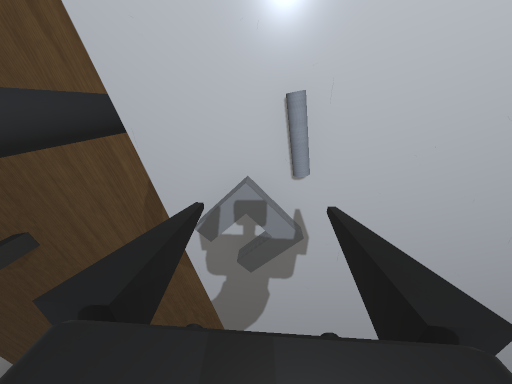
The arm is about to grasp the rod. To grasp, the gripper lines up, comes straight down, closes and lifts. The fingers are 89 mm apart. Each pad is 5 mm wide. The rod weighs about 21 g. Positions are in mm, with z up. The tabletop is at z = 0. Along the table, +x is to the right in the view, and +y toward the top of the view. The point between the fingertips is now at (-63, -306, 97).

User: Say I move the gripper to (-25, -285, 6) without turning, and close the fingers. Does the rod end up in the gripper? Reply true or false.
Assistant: true

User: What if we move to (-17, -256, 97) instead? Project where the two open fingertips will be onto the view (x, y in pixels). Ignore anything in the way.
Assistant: (269, 134) and (423, 136)

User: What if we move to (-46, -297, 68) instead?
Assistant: (233, 179) and (340, 182)

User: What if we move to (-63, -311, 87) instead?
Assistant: (208, 204) and (322, 208)

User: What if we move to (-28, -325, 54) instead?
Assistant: (255, 200) and (348, 203)
